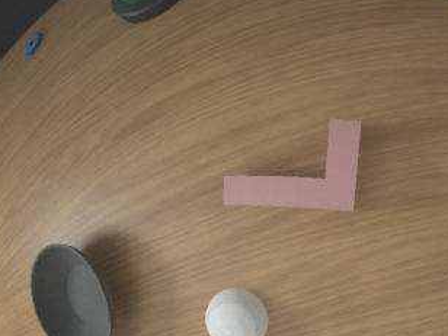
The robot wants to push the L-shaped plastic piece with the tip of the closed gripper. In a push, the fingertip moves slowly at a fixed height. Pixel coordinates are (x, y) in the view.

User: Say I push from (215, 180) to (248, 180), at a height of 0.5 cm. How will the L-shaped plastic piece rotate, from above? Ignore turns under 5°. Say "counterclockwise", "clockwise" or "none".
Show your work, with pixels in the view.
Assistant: In the view, it goes mostly right.
The center of mass is at (306, 179).
The push's line passes through the center of mass.
Pushing right, through the center of mass, slides it with almost no turn.
Answer: none
